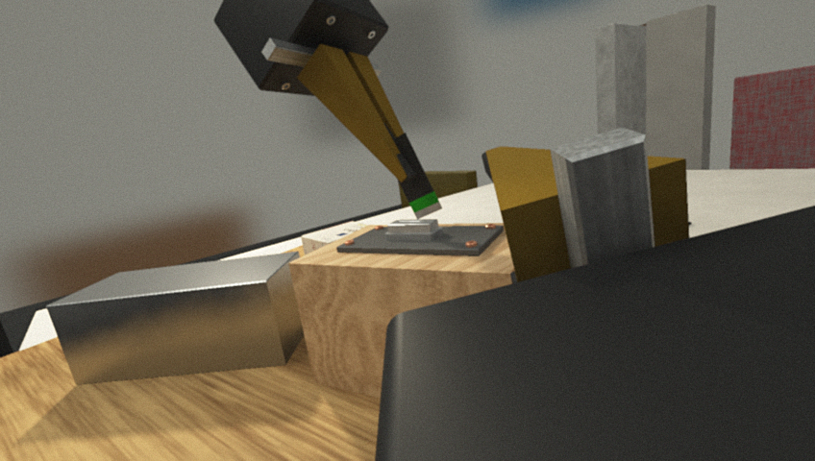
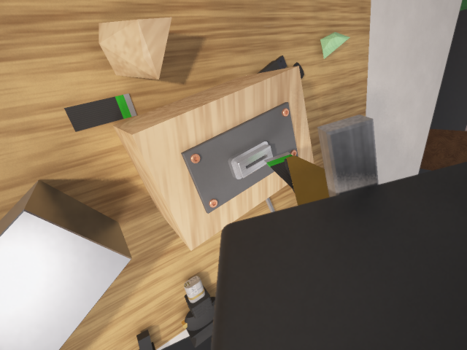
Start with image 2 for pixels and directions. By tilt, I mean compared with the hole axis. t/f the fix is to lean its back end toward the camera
false
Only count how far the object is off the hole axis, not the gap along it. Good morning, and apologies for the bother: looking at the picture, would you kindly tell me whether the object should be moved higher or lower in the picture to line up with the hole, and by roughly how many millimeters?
Lower, by 6 mm
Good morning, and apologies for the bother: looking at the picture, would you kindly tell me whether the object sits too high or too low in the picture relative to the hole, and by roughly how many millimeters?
Too high, by 6 mm
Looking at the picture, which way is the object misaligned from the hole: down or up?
Up
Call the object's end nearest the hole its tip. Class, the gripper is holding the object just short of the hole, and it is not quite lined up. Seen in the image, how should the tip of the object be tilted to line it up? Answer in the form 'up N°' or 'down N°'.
down 14.0°
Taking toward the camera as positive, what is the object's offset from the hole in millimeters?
-11 mm
